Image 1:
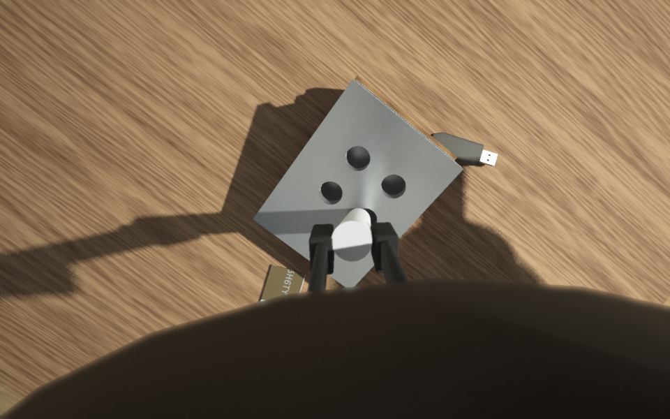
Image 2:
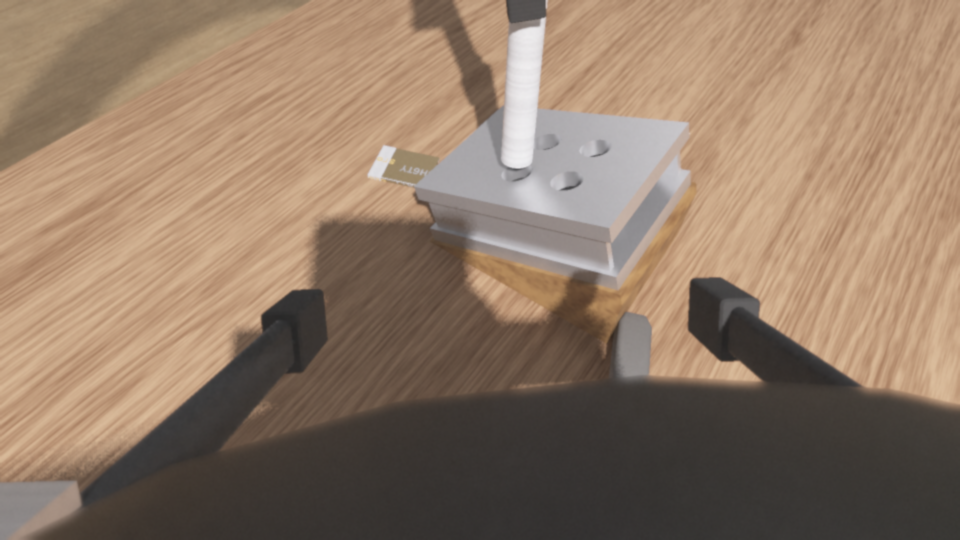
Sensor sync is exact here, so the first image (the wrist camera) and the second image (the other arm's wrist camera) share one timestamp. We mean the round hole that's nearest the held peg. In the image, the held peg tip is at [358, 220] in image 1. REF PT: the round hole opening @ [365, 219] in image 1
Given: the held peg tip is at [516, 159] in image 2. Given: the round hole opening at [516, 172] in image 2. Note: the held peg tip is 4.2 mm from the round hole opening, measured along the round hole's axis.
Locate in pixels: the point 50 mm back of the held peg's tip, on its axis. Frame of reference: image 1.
[355, 230]
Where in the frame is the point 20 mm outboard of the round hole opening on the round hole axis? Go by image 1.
[363, 232]
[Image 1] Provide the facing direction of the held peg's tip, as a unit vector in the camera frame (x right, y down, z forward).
[0.09, -0.07, 0.99]
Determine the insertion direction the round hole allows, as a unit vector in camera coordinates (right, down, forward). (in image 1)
[0.13, -0.33, 0.93]
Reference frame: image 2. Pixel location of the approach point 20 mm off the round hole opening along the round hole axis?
[506, 131]
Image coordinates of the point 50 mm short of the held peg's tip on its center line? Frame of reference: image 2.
[525, 43]
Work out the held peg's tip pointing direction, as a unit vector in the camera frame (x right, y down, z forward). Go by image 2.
[-0.02, 0.73, 0.68]
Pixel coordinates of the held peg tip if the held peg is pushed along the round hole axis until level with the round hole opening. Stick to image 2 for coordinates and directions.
[518, 167]
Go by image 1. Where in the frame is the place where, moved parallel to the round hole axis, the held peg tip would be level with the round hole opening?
[358, 217]
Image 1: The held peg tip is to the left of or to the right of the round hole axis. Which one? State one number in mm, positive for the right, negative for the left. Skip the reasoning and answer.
-4
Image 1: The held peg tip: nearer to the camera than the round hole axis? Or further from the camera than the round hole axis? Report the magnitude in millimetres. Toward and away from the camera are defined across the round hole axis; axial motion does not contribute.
0 mm
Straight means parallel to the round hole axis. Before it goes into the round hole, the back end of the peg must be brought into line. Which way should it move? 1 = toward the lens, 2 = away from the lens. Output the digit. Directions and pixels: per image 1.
2
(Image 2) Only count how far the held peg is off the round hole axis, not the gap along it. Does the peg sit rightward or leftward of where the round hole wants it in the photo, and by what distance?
Rightward, 1 mm
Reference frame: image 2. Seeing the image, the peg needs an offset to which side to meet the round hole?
The left
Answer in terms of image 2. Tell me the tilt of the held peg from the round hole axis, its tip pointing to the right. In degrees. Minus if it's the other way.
-15
